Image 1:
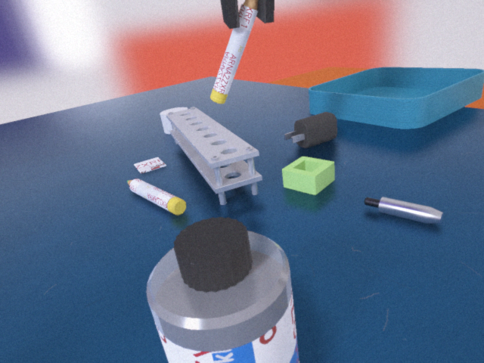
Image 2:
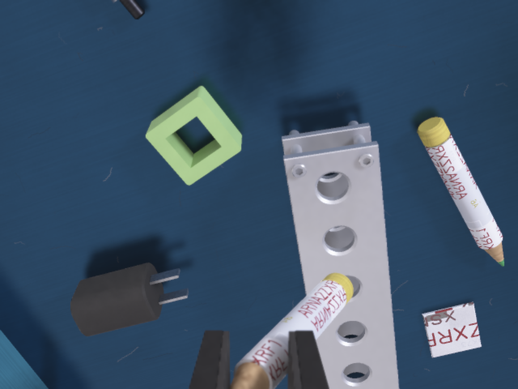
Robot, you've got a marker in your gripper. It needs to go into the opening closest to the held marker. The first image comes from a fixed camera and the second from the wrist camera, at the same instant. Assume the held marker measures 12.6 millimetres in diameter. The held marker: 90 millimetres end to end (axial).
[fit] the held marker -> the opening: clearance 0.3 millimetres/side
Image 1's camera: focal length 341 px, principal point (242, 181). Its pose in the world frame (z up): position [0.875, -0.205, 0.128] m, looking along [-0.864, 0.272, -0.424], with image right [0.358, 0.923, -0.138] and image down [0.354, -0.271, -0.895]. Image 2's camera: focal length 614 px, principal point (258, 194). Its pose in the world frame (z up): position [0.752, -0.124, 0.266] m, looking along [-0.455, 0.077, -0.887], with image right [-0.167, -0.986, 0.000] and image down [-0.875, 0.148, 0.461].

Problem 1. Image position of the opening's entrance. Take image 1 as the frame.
(218, 141)

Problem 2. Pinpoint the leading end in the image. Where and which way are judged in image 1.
(217, 100)

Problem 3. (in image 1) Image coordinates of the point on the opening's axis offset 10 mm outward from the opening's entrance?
(216, 130)

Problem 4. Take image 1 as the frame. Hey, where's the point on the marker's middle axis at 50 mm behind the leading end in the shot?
(238, 38)

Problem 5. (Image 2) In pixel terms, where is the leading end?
(338, 287)

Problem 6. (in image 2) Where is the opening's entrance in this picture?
(339, 240)

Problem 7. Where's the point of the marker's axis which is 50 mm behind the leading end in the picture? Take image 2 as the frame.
(284, 345)

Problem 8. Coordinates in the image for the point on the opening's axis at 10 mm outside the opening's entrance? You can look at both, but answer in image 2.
(342, 253)

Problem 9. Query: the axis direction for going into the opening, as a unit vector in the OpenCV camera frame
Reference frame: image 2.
[0.00, -0.46, 0.89]

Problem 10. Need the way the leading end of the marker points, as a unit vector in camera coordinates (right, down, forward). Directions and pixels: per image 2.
[0.45, -0.24, 0.86]

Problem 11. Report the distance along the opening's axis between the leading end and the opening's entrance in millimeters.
34.1 mm

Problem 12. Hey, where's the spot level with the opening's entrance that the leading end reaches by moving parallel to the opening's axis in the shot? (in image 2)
(329, 240)

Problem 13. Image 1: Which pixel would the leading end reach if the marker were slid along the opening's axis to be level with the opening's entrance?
(223, 140)

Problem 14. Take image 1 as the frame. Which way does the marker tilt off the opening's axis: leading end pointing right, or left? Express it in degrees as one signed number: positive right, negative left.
-28

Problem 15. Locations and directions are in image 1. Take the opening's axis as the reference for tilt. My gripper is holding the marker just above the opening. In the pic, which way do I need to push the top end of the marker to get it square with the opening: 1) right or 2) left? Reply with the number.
2

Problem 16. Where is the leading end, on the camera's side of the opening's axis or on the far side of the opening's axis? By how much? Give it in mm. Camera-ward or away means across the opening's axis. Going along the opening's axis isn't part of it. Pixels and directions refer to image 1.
Far side, 0.3 mm

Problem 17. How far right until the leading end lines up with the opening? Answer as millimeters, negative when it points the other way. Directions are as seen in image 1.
-4.4

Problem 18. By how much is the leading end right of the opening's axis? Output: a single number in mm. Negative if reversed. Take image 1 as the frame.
4.4

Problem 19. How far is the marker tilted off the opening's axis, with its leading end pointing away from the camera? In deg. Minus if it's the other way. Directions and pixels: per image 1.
9

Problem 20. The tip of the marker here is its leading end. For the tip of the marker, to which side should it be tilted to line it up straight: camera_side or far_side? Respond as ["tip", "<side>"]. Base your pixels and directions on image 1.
["tip", "camera_side"]

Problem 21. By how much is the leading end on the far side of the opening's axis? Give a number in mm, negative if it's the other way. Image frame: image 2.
-1.1
